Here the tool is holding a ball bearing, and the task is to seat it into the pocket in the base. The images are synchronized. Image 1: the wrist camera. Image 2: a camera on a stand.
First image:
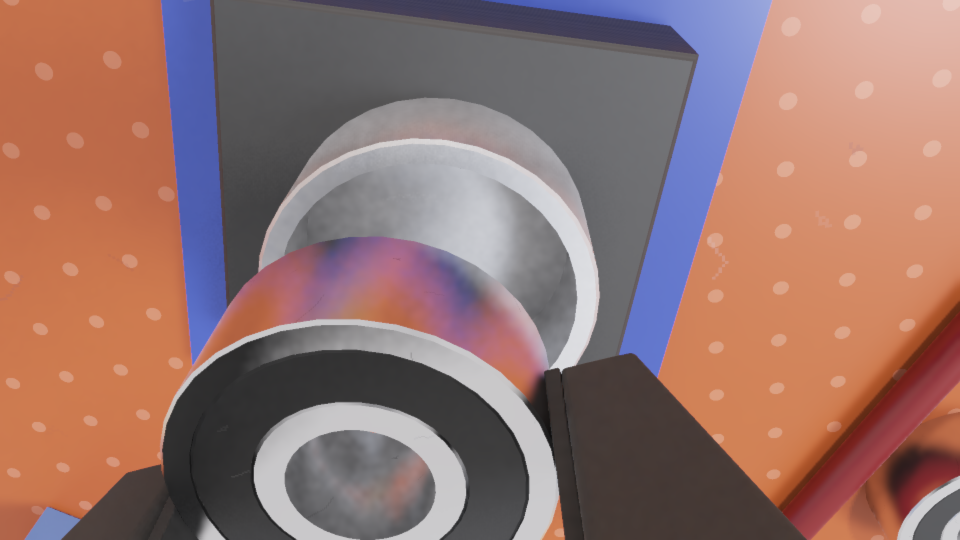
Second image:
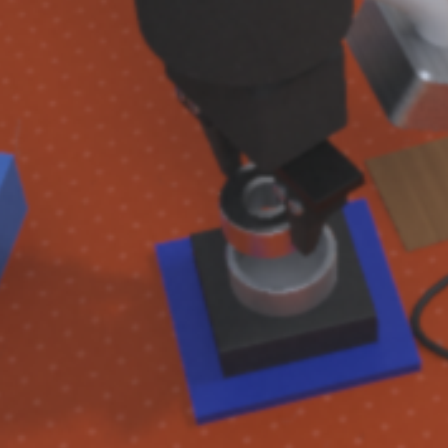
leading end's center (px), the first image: (382, 385)
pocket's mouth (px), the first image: (428, 303)
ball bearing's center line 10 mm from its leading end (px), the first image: (366, 457)
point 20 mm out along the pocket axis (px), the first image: (408, 423)
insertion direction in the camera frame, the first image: [0.02, -0.49, 0.87]
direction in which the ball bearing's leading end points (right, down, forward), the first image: [0.02, -0.49, 0.87]
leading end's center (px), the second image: (269, 220)
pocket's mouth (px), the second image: (281, 248)
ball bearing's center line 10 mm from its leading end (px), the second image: (267, 202)
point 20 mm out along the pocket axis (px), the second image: (277, 212)
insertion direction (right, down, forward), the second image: [-0.05, 0.66, 0.75]
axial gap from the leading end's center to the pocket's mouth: 12.3 mm
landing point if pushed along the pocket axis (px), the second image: (272, 242)
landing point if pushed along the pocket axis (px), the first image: (398, 317)
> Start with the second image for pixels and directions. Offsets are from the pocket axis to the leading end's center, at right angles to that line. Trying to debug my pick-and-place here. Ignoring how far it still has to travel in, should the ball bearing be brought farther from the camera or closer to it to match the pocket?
Closer
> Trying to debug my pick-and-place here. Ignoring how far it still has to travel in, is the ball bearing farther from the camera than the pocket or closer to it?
Farther
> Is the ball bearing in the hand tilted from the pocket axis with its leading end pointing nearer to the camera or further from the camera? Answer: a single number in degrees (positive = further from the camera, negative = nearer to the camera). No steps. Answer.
0
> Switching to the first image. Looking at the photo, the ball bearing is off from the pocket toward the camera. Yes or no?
No
